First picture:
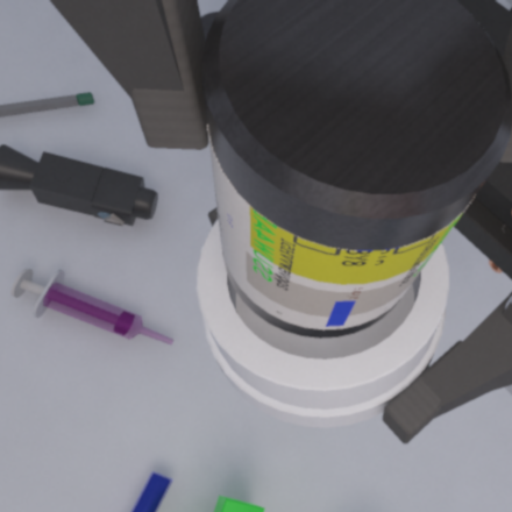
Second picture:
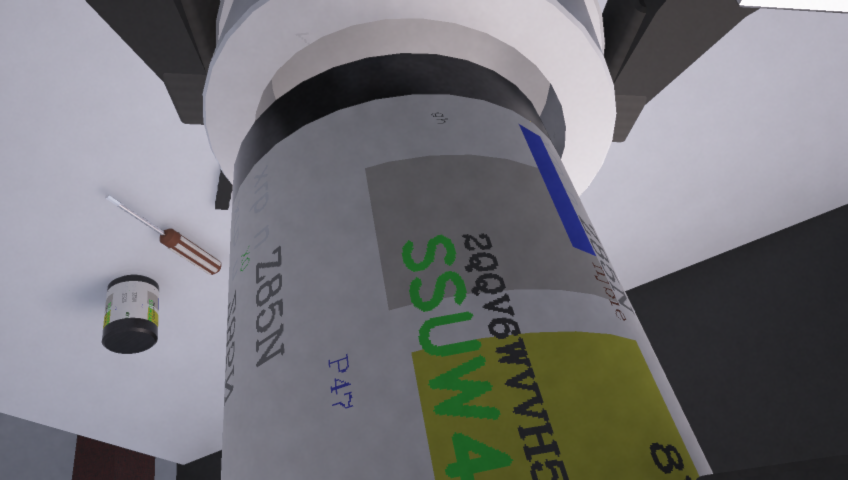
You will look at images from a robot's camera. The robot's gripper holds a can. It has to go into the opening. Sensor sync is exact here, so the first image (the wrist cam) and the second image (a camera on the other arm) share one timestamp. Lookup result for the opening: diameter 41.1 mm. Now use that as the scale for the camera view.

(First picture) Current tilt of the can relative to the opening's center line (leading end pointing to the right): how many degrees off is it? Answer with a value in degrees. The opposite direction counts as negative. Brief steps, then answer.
Leading end at (320, 249)
50 mm back along its center line: (361, 95)
If it were straight, that would be at (310, 56)
The difference has a component of 48.5 px to the right
At about 7.65 px/mm, that's 48.5 / 7.65 = 6.3 mm
Its rear end leans asin(6.3 / 50) = 7° that way, so its leading end points to the left
Answer: -7
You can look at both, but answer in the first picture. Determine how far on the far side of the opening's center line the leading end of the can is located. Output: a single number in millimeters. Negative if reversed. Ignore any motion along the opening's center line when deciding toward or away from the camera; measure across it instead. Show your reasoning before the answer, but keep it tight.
The first picture: leading end at (320, 249), opening at (325, 267)
The second picture: leading end at (394, 177), opening at (411, 159)
Let g be the gap along the axis, d the offset away from the first picture's camera, and s the offset to the right in the first picture
s ≈ -0.9 mm
In the first picture it looks 3.8 mm out along the axis: 0.48 g + 0.88 d + 0.01 s = 3.8
In the second picture it looks 2.4 mm out along the axis: 0.72 g - 0.45 d - 0.53 s = 2.4
Solving: g = 4.0 mm, d = 2.1 mm
Answer: 2.1
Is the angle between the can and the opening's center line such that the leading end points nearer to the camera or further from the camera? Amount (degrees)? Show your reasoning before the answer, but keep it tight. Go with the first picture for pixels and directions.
Leading end at (320, 249)
50 mm back along its center line: (361, 95)
If it were straight, that would be at (310, 56)
The difference has a component of 34.9 px nearer to the camera
At about 5.53 px/mm, that's 34.9 / 5.53 = 6.3 mm
Its rear end leans asin(6.3 / 50) = 7° that way, so its leading end points further from the camera
Answer: Further, 7°
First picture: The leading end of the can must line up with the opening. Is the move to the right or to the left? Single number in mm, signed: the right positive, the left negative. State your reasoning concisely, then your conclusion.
Leading end at (320, 249), opening at (325, 267)
Gap along the axis ≈ 4.0 mm
Pushed straight in, it lands at (320, 259)
Its miss has a component of 4.1 px to the left
Scale that way ≈ 4.72 px/mm
Offset = 4.1 / 4.72 = 0.9 mm
Answer: 0.9
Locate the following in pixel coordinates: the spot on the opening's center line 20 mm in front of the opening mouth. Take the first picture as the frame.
(323, 214)
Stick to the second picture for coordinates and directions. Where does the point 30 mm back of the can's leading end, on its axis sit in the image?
(442, 405)
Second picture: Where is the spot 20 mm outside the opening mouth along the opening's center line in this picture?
(410, 288)
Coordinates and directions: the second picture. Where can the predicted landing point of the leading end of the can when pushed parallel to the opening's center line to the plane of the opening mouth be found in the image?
(394, 155)
